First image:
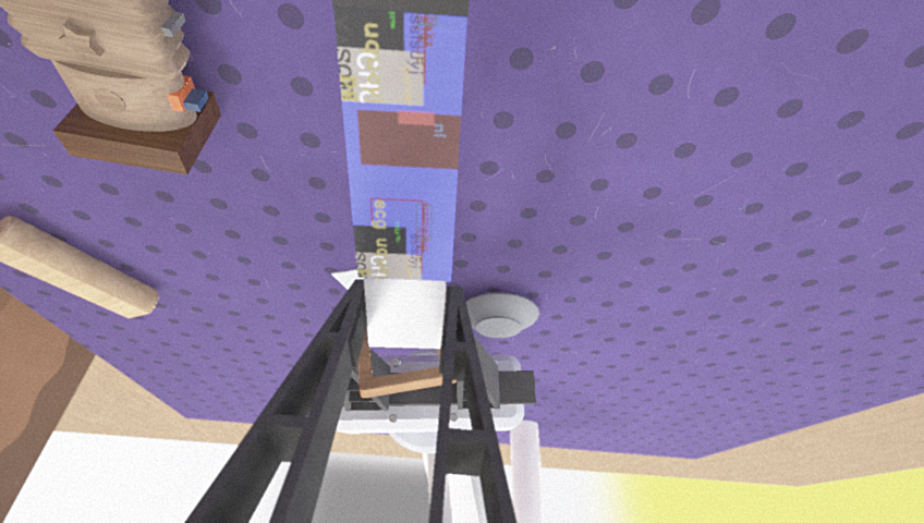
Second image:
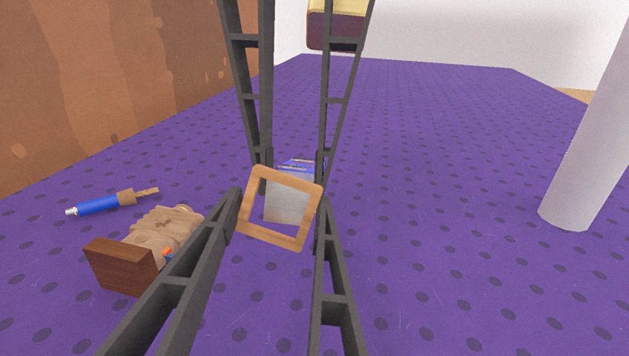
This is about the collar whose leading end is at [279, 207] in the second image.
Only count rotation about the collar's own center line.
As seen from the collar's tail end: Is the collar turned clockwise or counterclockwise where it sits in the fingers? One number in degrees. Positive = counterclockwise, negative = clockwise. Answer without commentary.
-13

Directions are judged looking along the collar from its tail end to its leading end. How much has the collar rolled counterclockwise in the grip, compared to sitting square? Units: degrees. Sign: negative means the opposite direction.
-13

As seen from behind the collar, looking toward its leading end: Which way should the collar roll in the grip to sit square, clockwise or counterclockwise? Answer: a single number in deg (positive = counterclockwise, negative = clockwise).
13

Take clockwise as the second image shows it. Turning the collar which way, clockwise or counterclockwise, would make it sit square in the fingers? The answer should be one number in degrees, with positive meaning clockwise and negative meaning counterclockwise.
-13
